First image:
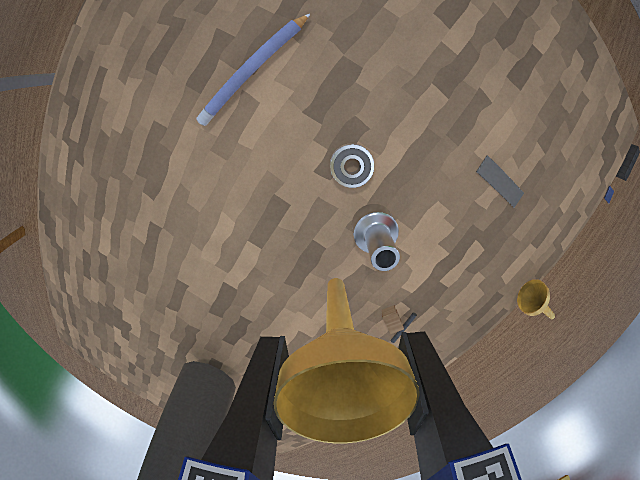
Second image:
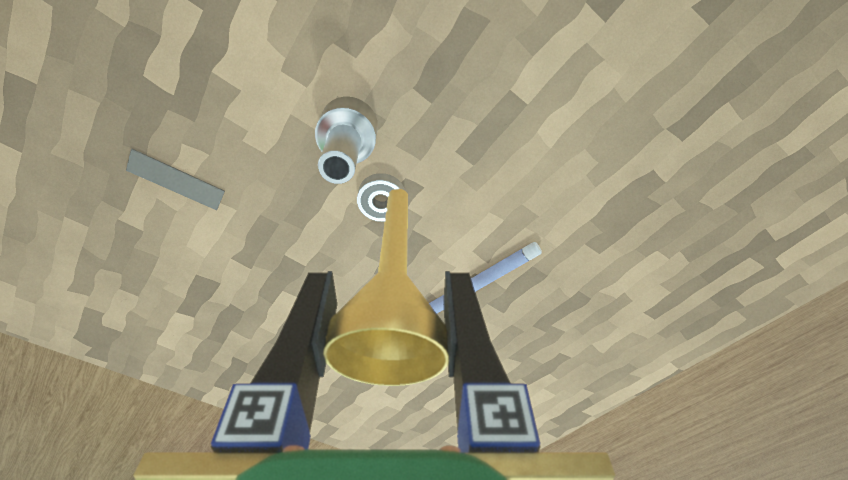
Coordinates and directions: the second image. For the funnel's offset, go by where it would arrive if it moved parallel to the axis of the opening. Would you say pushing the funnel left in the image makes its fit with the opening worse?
No
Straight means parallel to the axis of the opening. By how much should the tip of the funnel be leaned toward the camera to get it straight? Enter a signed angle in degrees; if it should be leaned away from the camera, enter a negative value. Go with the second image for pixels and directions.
-11°
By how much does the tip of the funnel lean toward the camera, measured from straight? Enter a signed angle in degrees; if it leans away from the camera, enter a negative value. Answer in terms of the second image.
11°
